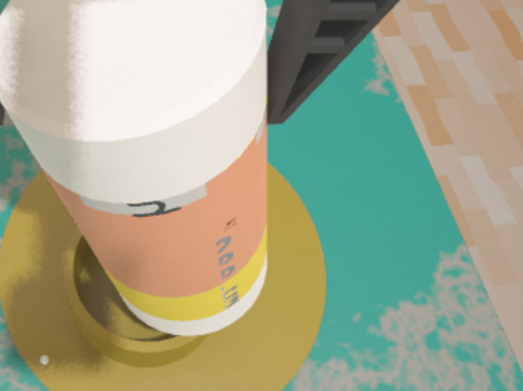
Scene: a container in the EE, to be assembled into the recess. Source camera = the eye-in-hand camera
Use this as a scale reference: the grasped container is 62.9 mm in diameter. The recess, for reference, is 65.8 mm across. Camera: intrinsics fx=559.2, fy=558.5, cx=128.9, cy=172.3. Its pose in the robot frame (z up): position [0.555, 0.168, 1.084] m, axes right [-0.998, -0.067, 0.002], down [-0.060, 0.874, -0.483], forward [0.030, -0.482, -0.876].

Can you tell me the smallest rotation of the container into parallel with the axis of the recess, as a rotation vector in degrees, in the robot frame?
[-3, -12, 0]
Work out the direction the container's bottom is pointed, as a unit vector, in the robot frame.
[-0.21, 0.05, -0.98]
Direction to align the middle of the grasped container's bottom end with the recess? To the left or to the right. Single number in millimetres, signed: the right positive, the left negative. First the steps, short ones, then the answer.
Bottom at [189, 261], recess at [147, 265]
Gap along the axis ≈ 14.0 mm
Pushed straight in, it lands at [186, 272]
Its miss has a component of 39.3 px to the right
Scale that way ≈ 2.28 px/mm
Offset = 39.3 / 2.28 = 17.2 mm
Answer: -17.2
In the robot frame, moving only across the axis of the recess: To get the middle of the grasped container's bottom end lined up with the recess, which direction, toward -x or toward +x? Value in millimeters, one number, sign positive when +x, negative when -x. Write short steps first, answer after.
Move to the right ≈ -17.2 mm, along [-0.99, 0.14, 0.00]
Move away from the viewer ≈ -0.4 mm, along [-0.14, -0.99, 0.00]
x: -17.2 × -0.99 + -0.4 × -0.14 = 17.1 mm
Answer: 17.1
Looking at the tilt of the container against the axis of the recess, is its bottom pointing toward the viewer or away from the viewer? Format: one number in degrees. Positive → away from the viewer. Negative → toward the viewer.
-1
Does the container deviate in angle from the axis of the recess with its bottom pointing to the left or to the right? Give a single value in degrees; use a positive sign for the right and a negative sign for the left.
12
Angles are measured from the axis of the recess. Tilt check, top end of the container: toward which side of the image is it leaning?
Left
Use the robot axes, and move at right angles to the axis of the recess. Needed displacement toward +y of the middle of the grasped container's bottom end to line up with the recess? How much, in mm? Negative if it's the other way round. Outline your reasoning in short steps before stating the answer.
Move to the right ≈ -17.2 mm, along [-0.99, 0.14, 0.00]
Move away from the viewer ≈ -0.4 mm, along [-0.14, -0.99, 0.00]
y: -17.2 × 0.14 + -0.4 × -0.99 = -2.0 mm
Answer: -2.0
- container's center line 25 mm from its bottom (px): [181, 235]
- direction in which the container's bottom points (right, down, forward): [0.20, 0.53, 0.82]
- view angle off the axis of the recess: 19 degrees
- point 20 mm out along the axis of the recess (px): [148, 249]
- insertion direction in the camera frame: [0.00, 0.48, 0.88]
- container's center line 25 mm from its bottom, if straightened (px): [195, 239]
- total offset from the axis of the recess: 17.2 mm
